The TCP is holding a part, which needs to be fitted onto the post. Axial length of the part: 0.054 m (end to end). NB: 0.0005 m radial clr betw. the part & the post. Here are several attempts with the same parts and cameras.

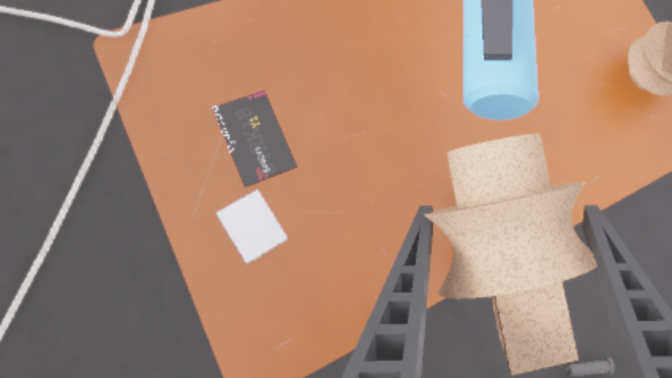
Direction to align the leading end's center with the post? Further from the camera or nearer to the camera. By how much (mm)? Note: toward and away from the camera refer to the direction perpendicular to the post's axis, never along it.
0 mm
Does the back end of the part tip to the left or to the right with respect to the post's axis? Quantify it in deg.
right, 10°
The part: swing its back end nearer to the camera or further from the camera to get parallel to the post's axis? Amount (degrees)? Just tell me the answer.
nearer, 18°
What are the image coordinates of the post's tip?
[501, 107]
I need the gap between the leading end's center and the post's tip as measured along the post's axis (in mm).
11 mm

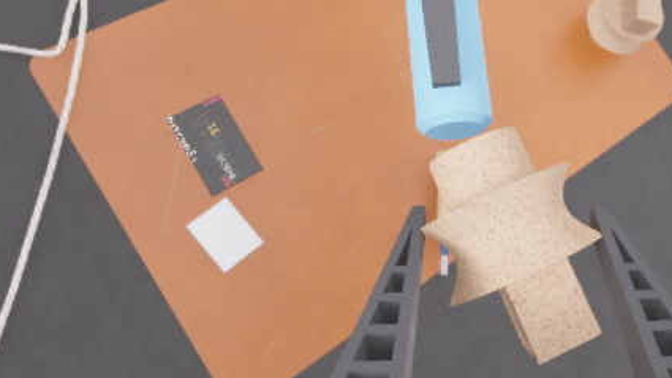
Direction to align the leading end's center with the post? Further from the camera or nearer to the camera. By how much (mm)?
0 mm
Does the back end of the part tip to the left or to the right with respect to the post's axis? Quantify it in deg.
right, 17°
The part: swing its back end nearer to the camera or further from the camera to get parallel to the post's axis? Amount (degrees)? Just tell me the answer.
nearer, 5°
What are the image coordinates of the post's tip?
[455, 131]
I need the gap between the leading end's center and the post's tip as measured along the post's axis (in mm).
5 mm

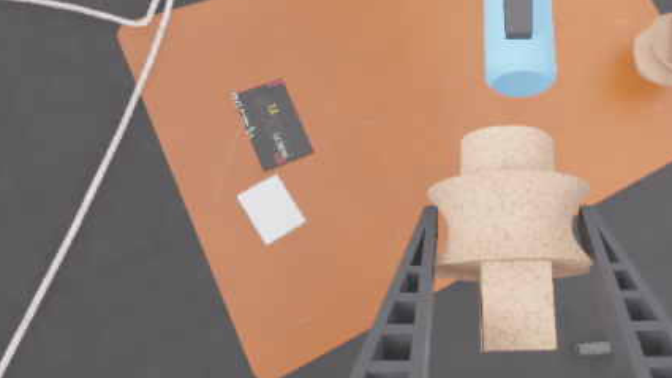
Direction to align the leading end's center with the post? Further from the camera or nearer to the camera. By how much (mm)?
further, 1 mm
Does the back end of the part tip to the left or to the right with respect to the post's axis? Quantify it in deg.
0°
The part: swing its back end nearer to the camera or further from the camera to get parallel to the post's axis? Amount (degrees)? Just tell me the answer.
nearer, 2°
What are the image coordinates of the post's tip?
[520, 84]
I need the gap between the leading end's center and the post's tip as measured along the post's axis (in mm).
18 mm

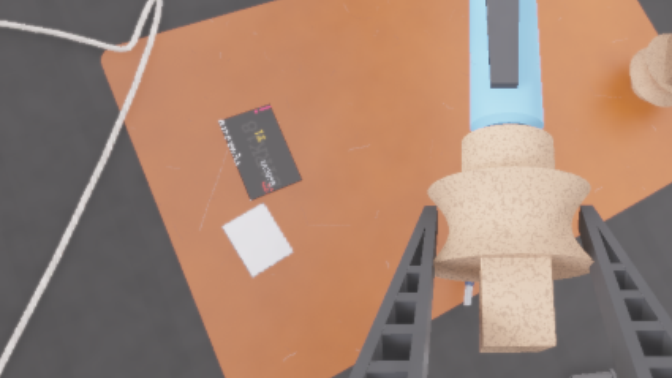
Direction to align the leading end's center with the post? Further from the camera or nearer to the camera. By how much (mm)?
0 mm
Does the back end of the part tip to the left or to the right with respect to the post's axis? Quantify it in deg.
0°
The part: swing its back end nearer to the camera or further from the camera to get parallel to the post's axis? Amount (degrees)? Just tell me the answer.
0°
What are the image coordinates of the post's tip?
[507, 134]
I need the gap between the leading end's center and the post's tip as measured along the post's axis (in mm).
2 mm

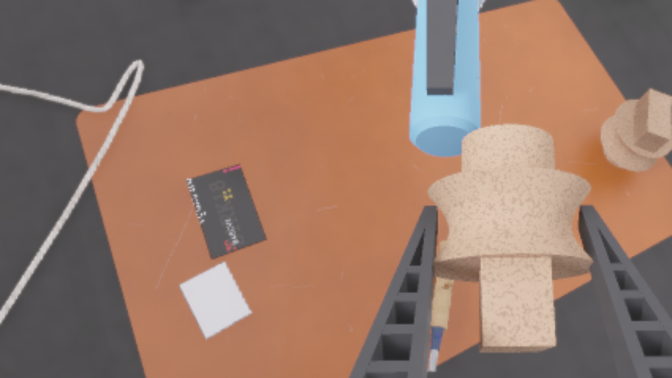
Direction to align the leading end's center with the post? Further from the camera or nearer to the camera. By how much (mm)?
further, 5 mm
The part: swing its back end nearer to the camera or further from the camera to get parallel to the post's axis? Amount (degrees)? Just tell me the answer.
nearer, 11°
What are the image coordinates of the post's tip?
[445, 142]
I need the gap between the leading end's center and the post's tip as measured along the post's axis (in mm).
3 mm

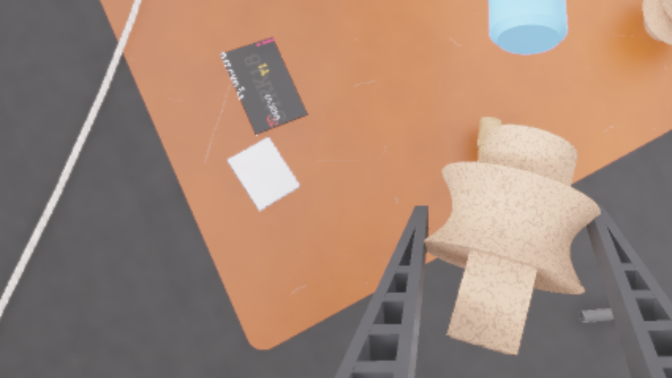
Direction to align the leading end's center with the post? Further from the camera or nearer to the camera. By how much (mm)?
nearer, 17 mm
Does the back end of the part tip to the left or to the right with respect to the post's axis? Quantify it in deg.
left, 16°
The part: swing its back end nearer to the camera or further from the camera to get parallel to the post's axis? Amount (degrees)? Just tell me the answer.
further, 3°
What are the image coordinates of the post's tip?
[528, 40]
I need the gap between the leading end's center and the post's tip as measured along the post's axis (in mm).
24 mm

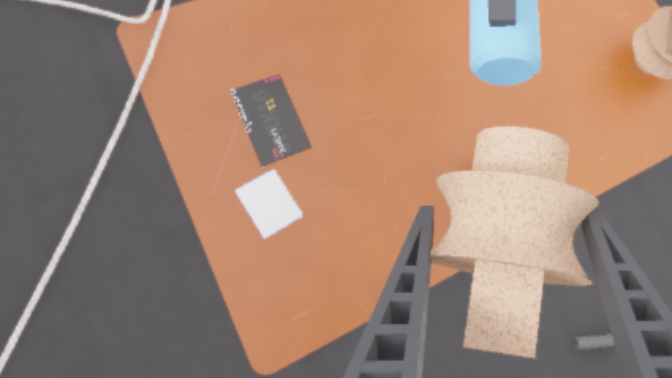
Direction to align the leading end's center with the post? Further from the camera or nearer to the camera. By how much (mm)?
0 mm
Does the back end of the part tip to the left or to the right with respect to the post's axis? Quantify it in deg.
left, 9°
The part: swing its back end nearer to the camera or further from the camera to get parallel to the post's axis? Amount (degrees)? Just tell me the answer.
nearer, 4°
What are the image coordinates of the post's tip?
[506, 72]
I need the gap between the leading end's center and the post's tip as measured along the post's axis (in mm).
22 mm
